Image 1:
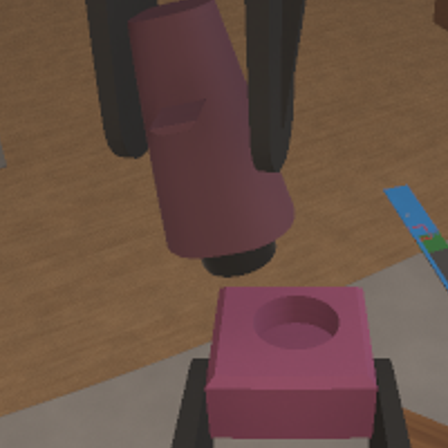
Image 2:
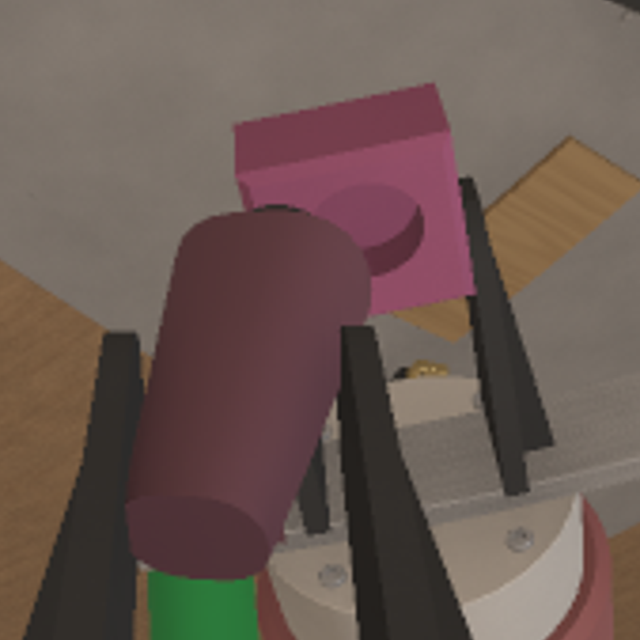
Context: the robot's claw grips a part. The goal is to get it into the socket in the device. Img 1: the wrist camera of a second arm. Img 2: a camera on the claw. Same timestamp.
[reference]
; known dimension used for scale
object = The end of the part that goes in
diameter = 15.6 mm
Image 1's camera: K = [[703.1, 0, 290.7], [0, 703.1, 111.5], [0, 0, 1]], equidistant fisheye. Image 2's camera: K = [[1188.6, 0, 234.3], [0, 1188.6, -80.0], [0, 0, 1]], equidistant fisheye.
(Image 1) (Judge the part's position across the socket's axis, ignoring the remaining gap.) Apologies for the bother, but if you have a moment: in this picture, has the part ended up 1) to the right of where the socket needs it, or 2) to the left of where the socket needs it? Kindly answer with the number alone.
2

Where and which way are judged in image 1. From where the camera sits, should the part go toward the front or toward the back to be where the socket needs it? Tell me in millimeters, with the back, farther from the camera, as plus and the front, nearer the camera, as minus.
-8.5 mm

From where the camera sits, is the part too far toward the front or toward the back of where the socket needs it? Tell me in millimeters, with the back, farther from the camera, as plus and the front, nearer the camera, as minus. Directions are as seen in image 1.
+8.5 mm

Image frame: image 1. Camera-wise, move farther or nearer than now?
Nearer

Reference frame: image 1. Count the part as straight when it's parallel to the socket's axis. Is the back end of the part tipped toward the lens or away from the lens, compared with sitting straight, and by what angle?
Away from the lens, 3°

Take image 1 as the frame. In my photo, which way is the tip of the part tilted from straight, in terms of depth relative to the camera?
Toward the camera

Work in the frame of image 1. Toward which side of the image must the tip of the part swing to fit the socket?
Left
